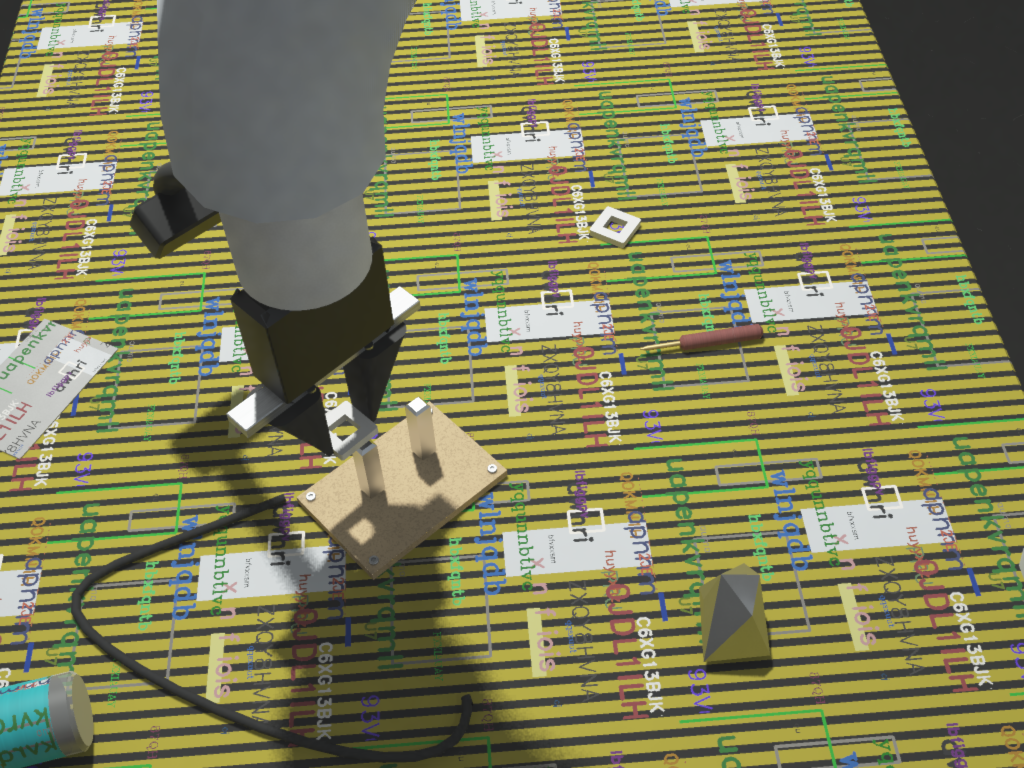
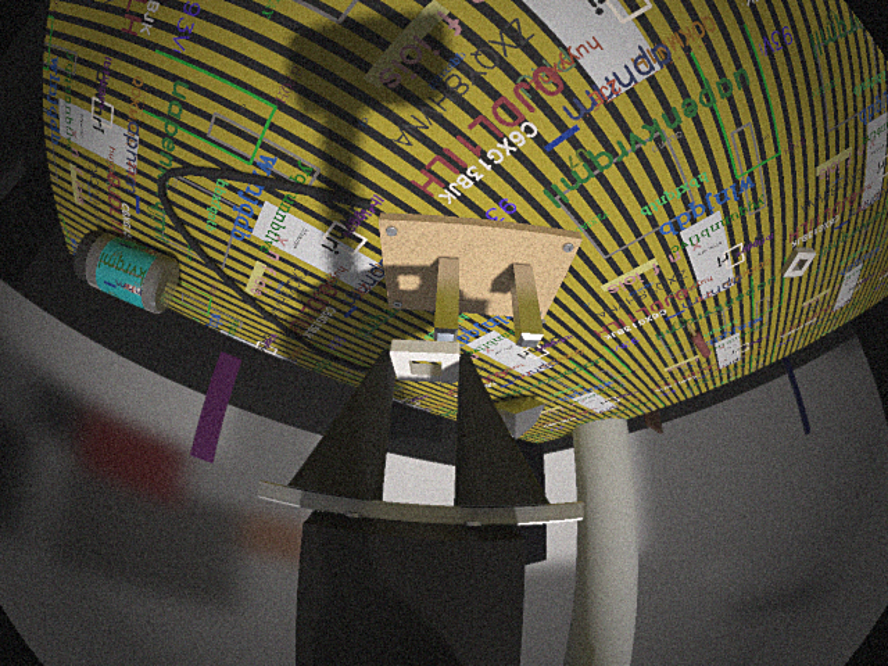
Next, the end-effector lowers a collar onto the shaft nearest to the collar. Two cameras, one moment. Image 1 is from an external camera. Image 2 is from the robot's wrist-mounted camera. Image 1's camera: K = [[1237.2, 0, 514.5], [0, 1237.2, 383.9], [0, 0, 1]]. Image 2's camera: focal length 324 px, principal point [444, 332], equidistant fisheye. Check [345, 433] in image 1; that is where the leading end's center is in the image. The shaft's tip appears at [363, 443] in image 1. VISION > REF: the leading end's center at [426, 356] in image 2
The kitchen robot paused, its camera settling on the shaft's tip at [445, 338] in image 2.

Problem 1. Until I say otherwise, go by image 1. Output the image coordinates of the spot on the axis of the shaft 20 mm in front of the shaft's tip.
[358, 419]
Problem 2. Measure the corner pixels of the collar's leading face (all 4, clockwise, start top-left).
[310, 434], [347, 406], [379, 432], [342, 461]
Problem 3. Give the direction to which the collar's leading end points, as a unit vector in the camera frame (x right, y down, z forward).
[0.03, 0.62, 0.79]
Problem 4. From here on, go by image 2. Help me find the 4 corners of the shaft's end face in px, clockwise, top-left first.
[437, 333], [453, 334], [452, 342], [437, 341]
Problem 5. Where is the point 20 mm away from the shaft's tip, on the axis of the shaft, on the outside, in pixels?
[443, 383]
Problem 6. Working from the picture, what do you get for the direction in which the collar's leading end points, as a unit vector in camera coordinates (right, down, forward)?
[0.04, -0.84, 0.54]
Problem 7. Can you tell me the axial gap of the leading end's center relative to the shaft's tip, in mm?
11.0 mm
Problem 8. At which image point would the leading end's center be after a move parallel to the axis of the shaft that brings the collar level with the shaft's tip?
[428, 331]
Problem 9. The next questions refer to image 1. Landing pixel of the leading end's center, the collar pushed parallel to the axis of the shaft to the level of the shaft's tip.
[348, 446]
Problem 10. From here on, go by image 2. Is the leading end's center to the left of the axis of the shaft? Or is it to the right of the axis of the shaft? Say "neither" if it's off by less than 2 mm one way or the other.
Left
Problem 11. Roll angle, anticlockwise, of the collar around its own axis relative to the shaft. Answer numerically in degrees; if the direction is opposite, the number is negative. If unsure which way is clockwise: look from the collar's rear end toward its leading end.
3
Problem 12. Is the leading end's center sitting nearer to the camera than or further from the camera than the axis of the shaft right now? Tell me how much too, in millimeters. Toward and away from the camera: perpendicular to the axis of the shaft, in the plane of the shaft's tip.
Nearer, 3.7 mm
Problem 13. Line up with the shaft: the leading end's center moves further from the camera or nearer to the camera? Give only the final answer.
Further
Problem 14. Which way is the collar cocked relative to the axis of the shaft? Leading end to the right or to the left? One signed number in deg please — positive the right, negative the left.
0
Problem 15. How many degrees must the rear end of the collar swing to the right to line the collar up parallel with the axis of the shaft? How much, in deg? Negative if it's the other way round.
0
